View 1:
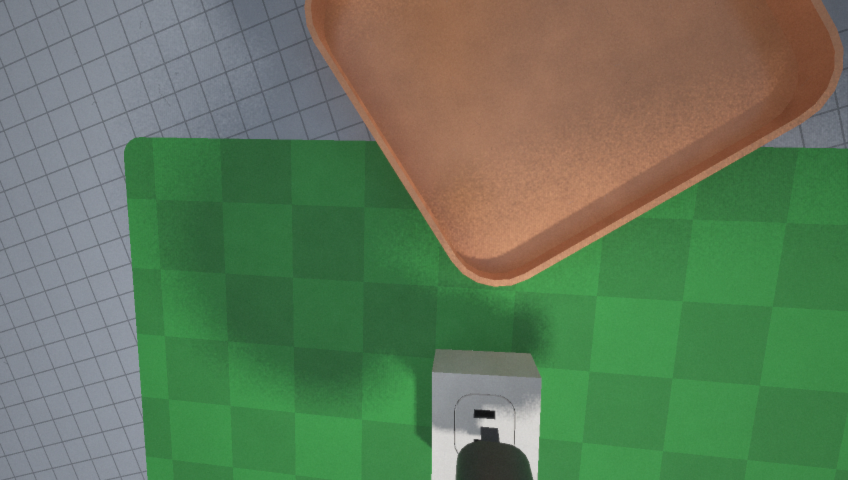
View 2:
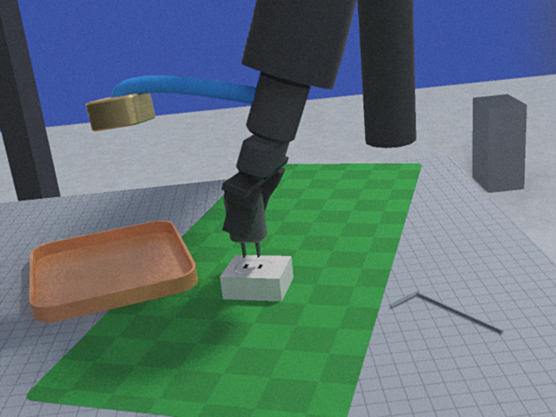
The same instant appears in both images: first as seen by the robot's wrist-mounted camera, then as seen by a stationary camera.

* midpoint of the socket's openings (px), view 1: [484, 429]
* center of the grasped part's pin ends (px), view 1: [488, 444]
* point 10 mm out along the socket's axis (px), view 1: [486, 447]
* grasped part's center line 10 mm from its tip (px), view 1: [490, 464]
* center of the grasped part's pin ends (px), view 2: [252, 256]
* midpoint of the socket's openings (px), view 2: [253, 266]
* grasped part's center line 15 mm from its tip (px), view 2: [249, 240]
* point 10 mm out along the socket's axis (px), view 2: [251, 255]
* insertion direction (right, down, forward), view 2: [0.09, 0.93, 0.36]
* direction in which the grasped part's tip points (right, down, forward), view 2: [0.12, 0.92, 0.37]
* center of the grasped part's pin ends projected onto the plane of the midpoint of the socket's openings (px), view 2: [253, 265]
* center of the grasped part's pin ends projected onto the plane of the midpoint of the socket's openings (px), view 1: [487, 428]

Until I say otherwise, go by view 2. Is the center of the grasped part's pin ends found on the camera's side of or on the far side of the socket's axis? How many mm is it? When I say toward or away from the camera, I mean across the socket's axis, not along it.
far side, 1 mm

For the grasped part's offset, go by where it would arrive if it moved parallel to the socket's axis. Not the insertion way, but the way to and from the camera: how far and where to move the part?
1 mm closer to the camera
